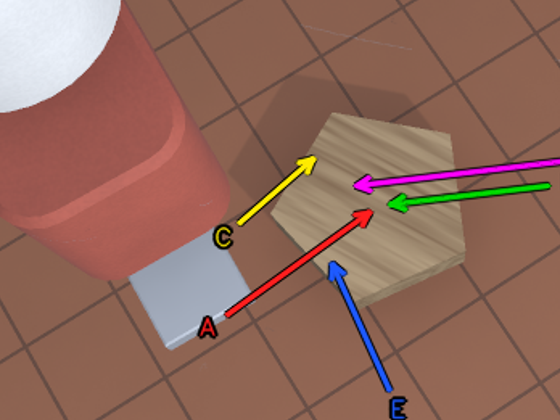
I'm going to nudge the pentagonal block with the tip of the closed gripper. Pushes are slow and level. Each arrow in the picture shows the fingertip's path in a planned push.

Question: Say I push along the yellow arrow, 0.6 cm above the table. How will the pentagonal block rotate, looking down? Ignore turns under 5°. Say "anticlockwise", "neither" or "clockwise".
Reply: clockwise
